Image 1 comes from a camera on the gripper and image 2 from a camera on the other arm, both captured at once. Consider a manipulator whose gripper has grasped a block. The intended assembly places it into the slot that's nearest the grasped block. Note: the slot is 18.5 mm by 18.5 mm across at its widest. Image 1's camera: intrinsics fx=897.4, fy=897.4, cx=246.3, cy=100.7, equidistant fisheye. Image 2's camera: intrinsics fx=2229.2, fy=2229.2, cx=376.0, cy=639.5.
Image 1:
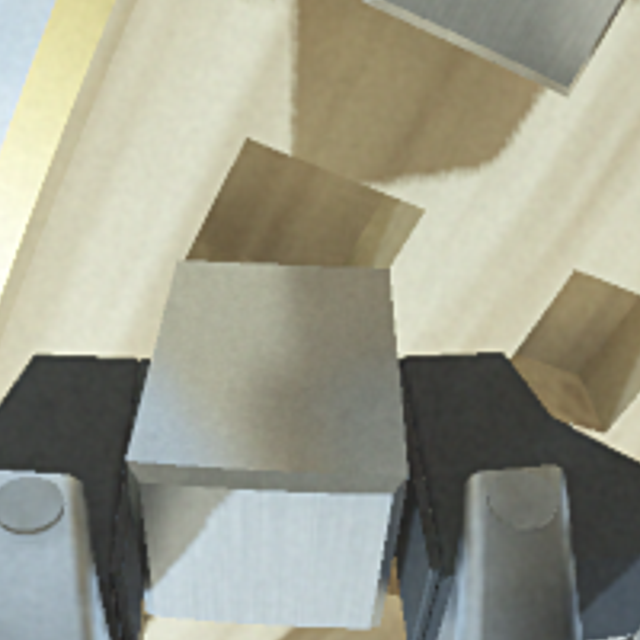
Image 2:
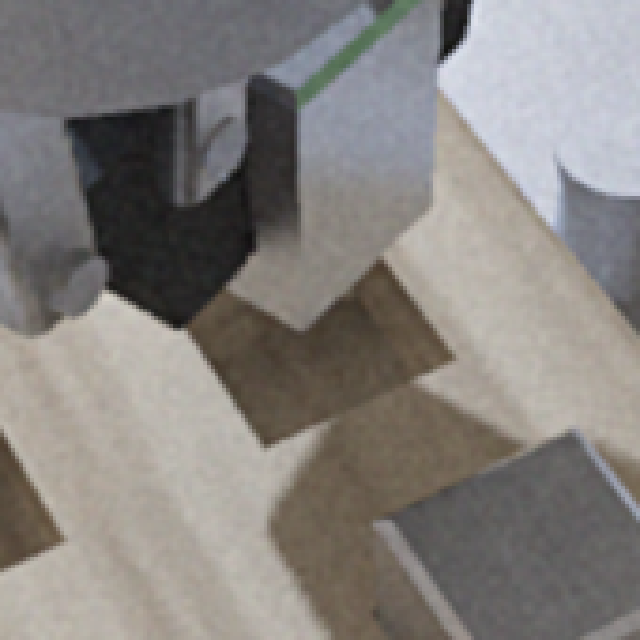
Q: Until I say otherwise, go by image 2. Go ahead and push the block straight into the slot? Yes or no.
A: No. Tilt the block's back end 3° left and 4° toward the camera, pivoting on its leading end. Turn it 24° clockwise, as seen from its back end. Move the block 1.4 mm right and 3.3 mm toward the camera. Then slide it straight in.
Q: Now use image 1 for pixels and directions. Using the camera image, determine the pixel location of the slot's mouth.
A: (294, 252)
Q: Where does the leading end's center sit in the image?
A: (281, 340)
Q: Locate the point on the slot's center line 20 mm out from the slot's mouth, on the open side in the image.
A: (306, 394)
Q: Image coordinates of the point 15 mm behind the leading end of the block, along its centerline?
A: (271, 463)
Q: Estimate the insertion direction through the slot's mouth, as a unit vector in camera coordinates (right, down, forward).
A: [0.00, -0.40, 0.92]
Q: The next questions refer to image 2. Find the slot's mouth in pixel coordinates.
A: (309, 329)
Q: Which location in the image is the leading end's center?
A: (283, 228)
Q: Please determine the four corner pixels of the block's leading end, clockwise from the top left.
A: (149, 242), (267, 136), (416, 215), (300, 328)
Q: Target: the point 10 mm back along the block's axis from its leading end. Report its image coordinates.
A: (280, 137)
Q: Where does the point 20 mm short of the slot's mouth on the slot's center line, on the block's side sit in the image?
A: (295, 166)
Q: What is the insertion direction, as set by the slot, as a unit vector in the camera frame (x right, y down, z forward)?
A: [0.03, 0.51, 0.86]
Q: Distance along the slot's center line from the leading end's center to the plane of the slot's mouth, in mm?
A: 9.2 mm
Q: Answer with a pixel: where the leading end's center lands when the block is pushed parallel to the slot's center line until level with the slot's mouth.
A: (290, 300)
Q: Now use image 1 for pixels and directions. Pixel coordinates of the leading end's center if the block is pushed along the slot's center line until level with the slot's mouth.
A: (278, 280)
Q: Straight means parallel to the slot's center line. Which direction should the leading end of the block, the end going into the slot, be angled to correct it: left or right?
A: left
